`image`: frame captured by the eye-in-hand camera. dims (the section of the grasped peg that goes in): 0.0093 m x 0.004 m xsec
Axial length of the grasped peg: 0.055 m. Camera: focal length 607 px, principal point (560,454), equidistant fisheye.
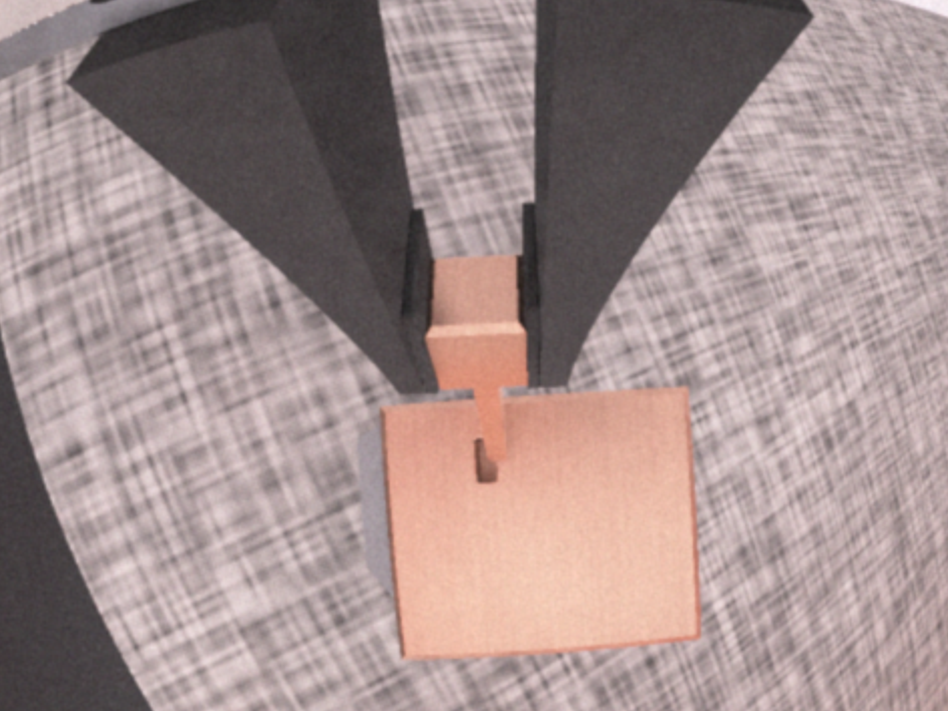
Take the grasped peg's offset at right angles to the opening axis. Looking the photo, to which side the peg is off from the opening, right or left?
Right
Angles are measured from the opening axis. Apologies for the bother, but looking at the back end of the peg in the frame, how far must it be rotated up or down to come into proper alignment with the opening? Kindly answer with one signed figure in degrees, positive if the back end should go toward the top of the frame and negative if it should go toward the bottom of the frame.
-19°
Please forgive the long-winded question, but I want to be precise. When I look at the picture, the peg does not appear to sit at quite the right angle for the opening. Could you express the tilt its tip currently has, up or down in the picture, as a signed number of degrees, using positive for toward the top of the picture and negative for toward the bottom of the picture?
-19°
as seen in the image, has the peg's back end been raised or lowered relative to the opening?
it's been raised.
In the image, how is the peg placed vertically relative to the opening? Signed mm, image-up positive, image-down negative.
+4 mm
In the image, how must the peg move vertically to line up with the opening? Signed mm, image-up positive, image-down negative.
-4 mm
